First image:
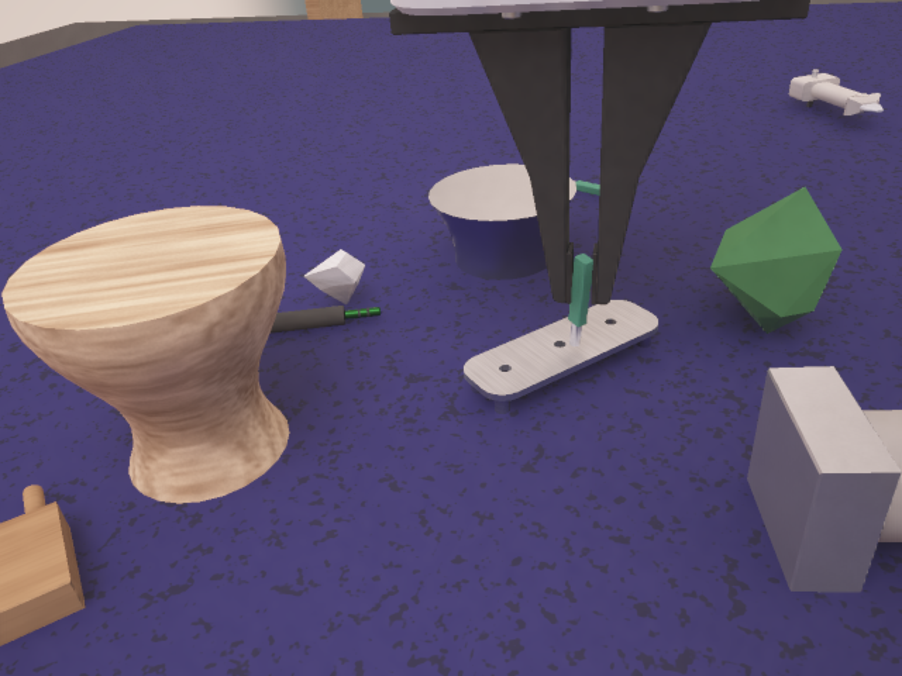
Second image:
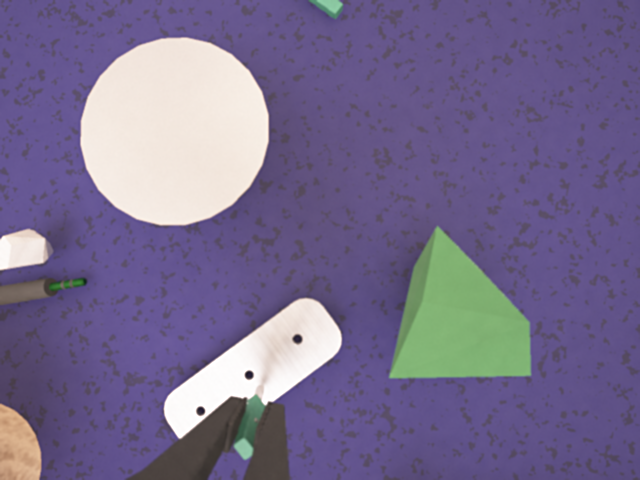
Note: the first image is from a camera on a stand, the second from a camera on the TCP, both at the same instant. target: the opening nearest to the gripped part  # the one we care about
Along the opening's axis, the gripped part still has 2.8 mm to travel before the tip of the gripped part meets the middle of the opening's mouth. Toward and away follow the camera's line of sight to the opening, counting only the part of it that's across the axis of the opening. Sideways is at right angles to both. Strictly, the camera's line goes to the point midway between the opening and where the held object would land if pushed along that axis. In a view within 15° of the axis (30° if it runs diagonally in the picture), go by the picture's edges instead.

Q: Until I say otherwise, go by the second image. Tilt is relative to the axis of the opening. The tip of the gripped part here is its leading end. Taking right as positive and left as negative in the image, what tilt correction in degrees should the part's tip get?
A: 6°

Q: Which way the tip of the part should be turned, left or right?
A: It should be turned to the right.

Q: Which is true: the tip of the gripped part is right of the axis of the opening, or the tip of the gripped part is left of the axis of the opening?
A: Right

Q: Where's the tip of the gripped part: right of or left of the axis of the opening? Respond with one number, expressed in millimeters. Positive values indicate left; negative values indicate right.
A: -6.0

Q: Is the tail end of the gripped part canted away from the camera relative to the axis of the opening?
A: Yes

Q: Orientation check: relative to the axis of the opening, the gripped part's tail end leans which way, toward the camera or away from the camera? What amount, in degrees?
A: Away, 3°

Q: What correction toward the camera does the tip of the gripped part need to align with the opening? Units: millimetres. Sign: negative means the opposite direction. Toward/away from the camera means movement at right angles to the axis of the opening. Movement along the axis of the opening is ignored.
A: 1.2

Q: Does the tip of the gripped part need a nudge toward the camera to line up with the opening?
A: Yes
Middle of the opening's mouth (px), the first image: [559, 344]
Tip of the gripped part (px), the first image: [574, 343]
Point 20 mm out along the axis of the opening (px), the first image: [559, 292]
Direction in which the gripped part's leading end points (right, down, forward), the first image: [0.02, 0.78, 0.63]
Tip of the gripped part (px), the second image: [260, 389]
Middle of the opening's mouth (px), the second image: [249, 375]
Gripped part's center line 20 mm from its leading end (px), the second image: [251, 421]
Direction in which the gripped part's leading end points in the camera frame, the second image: [-0.04, -0.05, 1.00]
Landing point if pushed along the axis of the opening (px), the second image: [261, 386]
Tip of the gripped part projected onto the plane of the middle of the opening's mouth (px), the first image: [574, 350]
